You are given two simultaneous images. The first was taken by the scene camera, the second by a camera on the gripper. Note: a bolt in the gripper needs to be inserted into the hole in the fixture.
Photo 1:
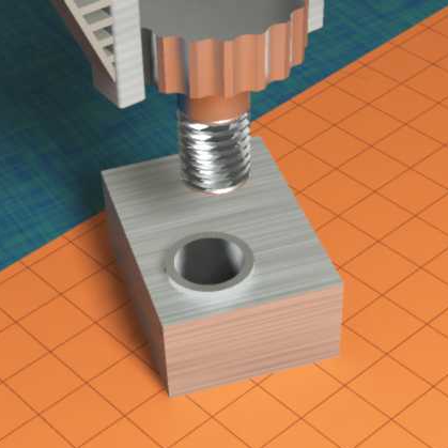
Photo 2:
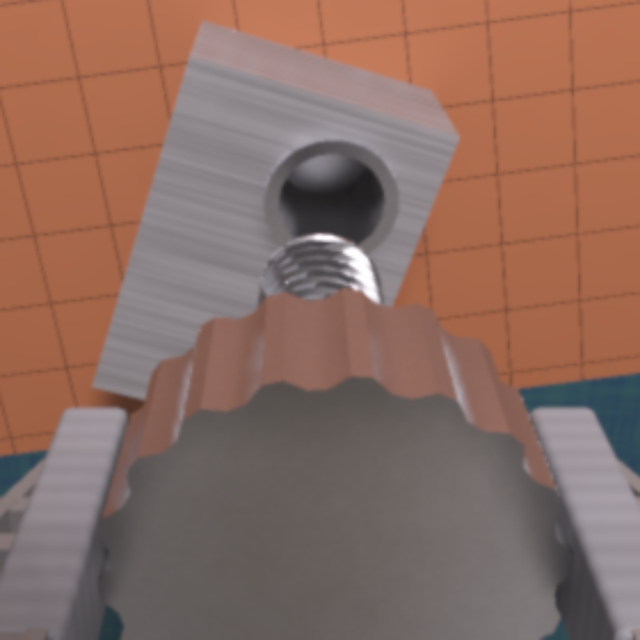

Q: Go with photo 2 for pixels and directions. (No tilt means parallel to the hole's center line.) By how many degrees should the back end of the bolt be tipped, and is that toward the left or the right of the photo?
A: 1.8°, toward the right.
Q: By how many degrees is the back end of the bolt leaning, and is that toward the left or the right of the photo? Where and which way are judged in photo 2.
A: 1.8°, toward the left.
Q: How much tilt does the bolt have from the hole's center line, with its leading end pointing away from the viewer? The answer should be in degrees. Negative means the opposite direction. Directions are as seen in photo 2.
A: -0.8
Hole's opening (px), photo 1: (209,260)
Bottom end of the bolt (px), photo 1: (215,175)
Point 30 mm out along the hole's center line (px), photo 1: (205,180)
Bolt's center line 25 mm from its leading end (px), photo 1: (213,97)
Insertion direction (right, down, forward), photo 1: [0.07, 0.67, 0.74]
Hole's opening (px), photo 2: (331,204)
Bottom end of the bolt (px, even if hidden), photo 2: (320,285)
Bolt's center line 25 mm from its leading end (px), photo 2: (324,384)
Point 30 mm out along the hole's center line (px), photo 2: (344,282)
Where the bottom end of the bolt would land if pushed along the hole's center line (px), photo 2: (311,208)
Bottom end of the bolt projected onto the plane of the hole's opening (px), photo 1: (218,253)
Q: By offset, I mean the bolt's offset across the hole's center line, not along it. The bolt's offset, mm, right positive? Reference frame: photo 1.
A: 3 mm
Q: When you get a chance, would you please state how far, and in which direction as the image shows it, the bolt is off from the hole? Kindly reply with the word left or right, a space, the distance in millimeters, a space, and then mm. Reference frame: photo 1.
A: right 3 mm
